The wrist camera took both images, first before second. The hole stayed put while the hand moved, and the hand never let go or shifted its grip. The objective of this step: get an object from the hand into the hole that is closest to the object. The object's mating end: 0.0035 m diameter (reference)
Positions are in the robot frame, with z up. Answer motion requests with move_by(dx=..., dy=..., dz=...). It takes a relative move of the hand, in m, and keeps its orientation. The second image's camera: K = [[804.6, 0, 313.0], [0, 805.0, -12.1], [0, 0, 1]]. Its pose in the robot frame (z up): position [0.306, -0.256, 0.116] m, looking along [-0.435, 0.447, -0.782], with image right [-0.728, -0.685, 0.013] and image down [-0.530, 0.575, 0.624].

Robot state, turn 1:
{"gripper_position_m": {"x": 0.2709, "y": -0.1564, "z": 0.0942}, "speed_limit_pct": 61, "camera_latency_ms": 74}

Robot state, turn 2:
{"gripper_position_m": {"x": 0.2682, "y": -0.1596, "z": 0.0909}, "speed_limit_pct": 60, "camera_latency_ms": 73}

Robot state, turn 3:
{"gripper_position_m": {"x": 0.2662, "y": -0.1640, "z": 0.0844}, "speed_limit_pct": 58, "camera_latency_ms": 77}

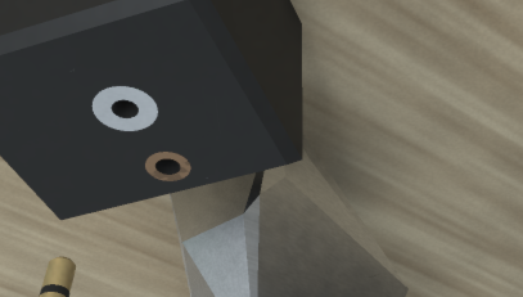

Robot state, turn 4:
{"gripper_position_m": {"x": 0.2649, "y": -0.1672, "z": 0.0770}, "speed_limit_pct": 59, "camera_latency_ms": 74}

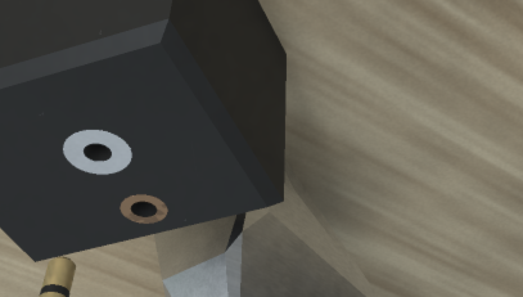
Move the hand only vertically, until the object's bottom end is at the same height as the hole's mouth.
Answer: move_by(dx=0.0000, dy=0.0000, dz=-0.0198)
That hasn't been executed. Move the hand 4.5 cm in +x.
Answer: move_by(dx=0.0450, dy=0.0000, dz=0.0000)
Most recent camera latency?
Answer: 74 ms
